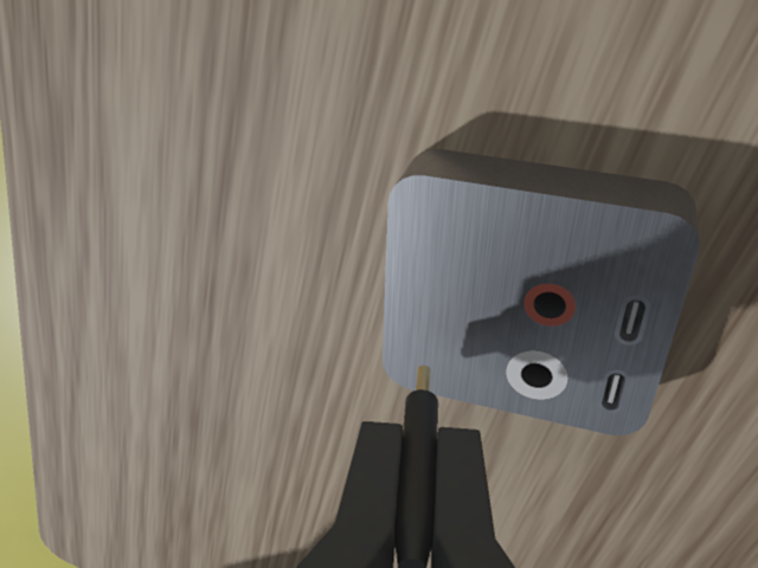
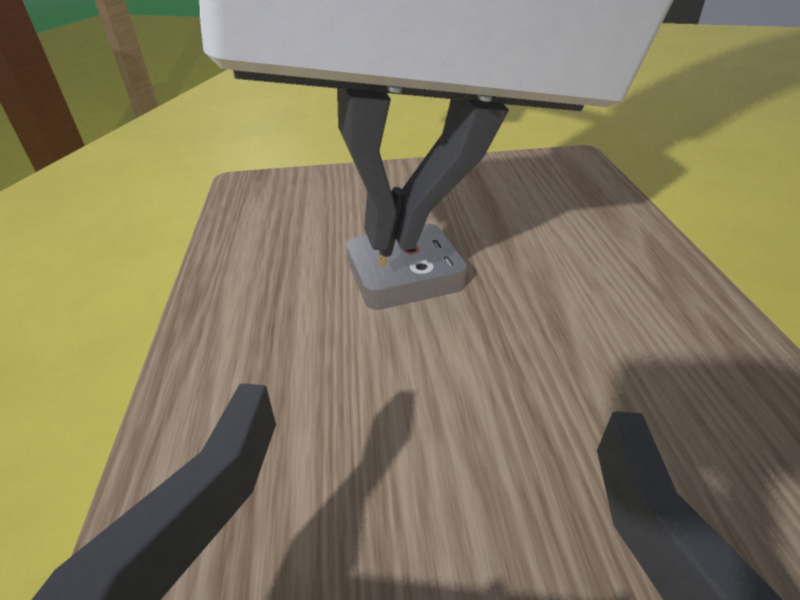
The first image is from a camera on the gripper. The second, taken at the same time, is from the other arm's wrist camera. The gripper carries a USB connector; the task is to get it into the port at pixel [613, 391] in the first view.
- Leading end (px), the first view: (423, 379)
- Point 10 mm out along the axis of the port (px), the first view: (610, 428)
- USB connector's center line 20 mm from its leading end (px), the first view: (418, 466)
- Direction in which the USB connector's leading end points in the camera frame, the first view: [0.10, -0.64, 0.76]
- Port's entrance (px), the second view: (448, 261)
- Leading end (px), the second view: (381, 262)
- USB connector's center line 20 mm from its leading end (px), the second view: (389, 227)
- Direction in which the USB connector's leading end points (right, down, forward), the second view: [-0.21, 0.73, 0.65]
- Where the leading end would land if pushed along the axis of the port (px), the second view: (382, 275)
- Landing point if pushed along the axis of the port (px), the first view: (433, 354)
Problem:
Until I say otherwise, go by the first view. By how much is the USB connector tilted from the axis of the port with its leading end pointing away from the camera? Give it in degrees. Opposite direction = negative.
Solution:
-6
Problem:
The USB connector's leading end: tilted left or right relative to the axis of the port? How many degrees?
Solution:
13° left
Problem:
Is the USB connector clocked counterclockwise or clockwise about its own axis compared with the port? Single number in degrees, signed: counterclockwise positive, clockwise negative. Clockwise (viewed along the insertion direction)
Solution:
0
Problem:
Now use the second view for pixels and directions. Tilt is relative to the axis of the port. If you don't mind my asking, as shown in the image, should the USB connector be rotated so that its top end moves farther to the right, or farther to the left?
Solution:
Its top end should move 14° farther to the left.
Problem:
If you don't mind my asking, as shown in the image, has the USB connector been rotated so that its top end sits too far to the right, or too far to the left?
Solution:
Its top end sits 14° too far to the right.
